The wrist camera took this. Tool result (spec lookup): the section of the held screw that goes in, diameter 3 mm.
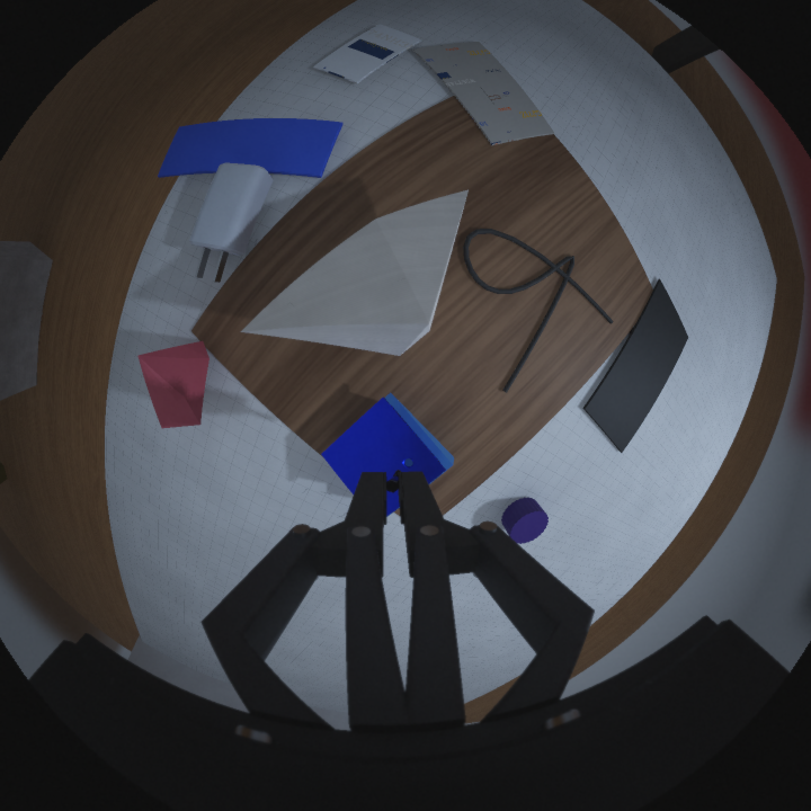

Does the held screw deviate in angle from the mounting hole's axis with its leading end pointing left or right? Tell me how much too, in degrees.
Left, 7 degrees
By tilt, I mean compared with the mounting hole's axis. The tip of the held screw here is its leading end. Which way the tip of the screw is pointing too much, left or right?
It points too much to the left.
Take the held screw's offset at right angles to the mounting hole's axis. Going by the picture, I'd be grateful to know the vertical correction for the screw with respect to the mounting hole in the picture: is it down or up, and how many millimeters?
Up, 2 mm
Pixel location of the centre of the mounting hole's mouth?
(408, 463)
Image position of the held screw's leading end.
(398, 472)
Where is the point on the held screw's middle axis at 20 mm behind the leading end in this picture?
(393, 483)
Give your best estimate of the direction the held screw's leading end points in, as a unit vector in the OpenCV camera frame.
[0.07, 0.04, 1.00]
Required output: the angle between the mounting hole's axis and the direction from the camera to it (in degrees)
15 degrees
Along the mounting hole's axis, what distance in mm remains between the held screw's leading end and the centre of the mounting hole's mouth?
Can't tell exactly from nearly end-on: probably 13 to 29 mm. A side view would help.
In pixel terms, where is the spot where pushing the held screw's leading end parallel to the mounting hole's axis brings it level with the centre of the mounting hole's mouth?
(405, 466)
